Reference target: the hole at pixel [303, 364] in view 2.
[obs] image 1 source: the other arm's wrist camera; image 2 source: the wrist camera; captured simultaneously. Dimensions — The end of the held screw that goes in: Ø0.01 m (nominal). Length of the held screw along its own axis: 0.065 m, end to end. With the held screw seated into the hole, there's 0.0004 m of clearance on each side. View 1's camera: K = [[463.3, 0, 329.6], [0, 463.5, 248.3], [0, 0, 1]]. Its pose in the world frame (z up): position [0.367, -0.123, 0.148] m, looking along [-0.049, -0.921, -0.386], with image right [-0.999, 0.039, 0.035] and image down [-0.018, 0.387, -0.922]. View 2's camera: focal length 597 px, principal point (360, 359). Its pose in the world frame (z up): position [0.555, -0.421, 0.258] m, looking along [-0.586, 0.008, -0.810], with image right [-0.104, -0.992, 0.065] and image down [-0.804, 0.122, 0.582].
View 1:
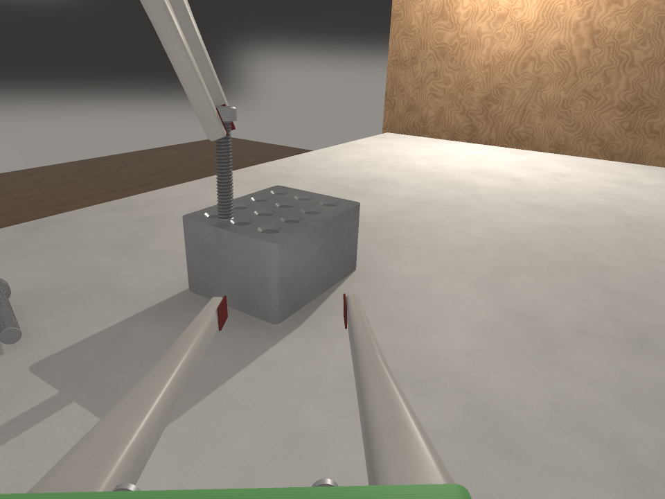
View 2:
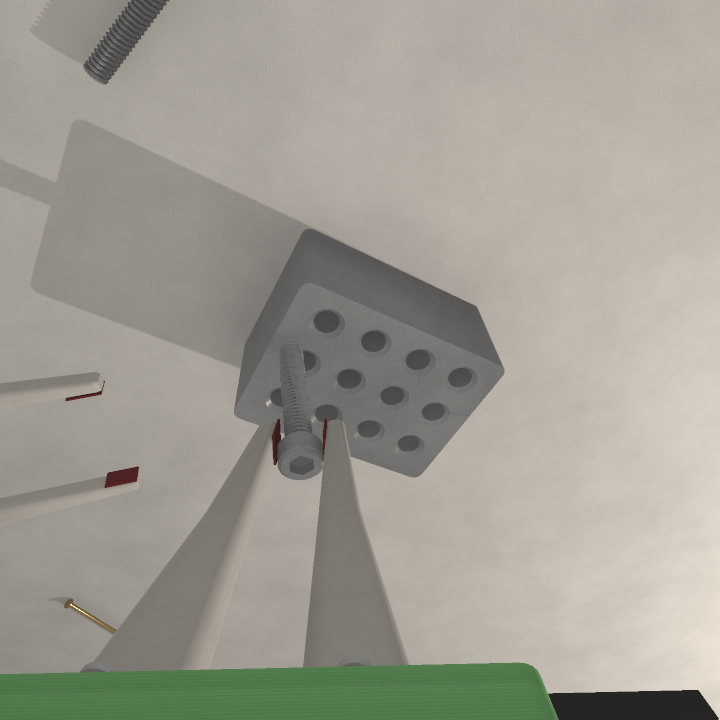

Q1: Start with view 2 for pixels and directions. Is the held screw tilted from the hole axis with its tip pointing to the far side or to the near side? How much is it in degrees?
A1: 1 degree to the far side
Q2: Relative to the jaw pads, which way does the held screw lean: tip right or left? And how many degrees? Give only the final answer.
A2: 7 degrees left
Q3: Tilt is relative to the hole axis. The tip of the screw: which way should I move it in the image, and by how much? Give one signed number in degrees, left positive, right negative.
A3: -5°
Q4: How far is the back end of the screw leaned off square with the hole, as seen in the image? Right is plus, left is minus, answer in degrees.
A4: 5°
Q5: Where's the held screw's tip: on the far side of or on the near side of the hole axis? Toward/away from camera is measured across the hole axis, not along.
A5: Near side
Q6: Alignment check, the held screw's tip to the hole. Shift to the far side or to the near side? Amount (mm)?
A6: 8 mm to the far side
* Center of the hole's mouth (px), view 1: (241, 221)
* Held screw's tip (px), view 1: (225, 218)
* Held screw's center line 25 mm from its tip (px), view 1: (224, 177)
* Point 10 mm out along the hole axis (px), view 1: (241, 205)
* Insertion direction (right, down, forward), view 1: [-0.04, 0.92, 0.39]
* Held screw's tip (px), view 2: (290, 351)
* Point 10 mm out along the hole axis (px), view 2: (303, 378)
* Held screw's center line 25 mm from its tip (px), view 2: (294, 389)
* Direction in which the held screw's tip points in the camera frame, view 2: [-0.15, -0.58, 0.80]
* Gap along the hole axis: 3 mm
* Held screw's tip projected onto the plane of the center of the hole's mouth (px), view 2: (290, 347)
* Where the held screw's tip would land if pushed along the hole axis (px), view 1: (226, 223)
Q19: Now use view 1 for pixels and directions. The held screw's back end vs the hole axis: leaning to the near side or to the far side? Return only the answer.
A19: Far side
